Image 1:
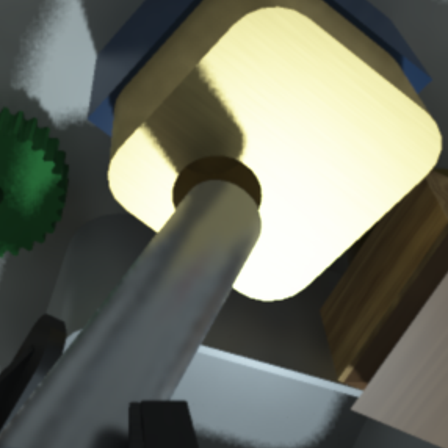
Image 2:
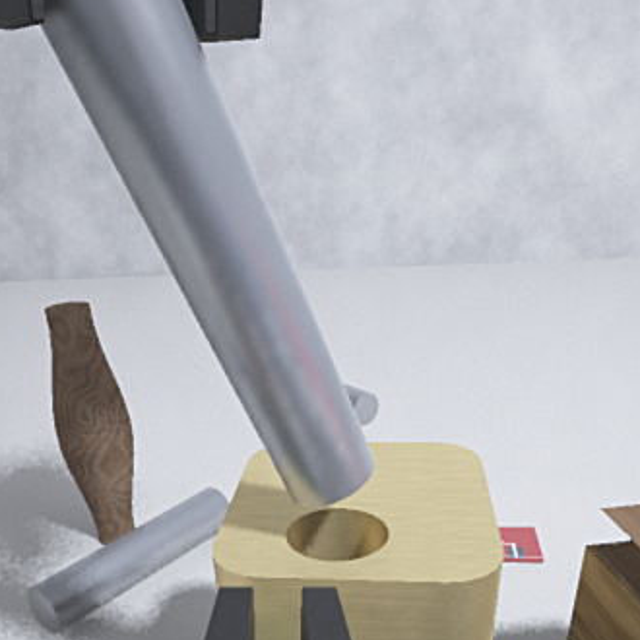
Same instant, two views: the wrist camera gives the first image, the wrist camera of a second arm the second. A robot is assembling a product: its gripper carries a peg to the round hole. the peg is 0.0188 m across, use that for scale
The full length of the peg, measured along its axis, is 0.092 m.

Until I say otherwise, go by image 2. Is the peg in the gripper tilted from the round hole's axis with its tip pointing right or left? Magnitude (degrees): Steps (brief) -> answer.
Tip at [331, 476]
50 mm back along its center line: [220, 242]
If it were straight, that would be at [324, 206]
The difference has a component of 103.1 px left
At about 6.05 px/mm, that's 103.1 / 6.05 = 17.0 mm
Its tail end leans asin(17.0 / 50) = 20° that way, so its tip points right
Answer: 20 deg right
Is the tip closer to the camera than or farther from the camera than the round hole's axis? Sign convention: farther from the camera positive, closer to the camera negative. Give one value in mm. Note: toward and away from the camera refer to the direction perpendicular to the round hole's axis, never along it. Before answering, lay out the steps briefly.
Image 2: tip at [331, 476], round hole at [337, 533]
Image 1: tip at [221, 218], round hole at [216, 195]
Let g be the gap along the axis, d the offset away from image 2's camera, and s the offset to the right in image 2
s ≈ -0.8 mm
In image 2 it looks 11.7 mm out along the axis: 0.86 g + 0.52 d = 11.7
In image 1 it looks 5.1 mm out along the axis: 0.52 g - 0.63 d + 0.57 s = 5.1
Solving: g = 12.6 mm, d = 1.6 mm
Answer: 1.6
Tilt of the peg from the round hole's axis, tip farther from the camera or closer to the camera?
Farther
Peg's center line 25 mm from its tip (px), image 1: [185, 272]
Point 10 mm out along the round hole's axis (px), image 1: [219, 218]
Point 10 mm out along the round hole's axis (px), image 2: [336, 491]
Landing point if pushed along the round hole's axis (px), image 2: [333, 529]
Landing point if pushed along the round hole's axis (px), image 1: [217, 189]
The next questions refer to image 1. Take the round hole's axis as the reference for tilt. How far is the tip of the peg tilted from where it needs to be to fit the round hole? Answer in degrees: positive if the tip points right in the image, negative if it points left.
+20°
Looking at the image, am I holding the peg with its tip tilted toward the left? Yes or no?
No
